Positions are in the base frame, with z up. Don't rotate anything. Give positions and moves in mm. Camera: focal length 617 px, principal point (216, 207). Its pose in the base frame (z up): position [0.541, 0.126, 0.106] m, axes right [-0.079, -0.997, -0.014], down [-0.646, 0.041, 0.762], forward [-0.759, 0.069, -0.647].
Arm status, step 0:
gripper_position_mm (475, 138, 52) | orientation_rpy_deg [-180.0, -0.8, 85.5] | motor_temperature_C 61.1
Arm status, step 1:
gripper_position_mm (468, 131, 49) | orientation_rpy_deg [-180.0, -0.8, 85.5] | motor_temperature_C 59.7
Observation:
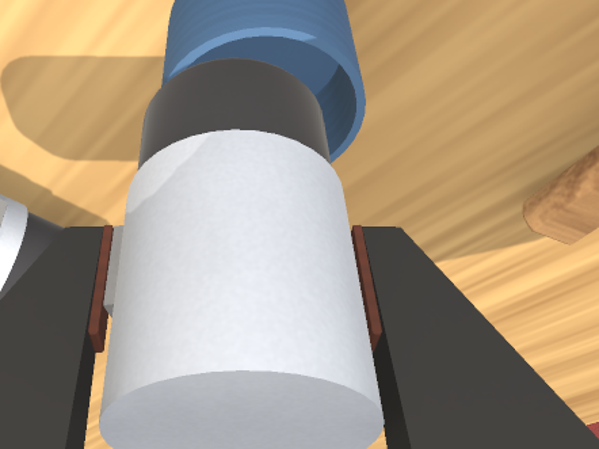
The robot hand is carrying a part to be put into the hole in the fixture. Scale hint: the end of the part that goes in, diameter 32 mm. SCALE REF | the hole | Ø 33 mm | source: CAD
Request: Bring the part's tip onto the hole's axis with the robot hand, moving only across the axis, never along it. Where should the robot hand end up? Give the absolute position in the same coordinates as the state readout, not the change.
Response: (470, 126, 49)
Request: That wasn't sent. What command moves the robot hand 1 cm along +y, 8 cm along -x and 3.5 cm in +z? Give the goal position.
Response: (388, 141, 84)
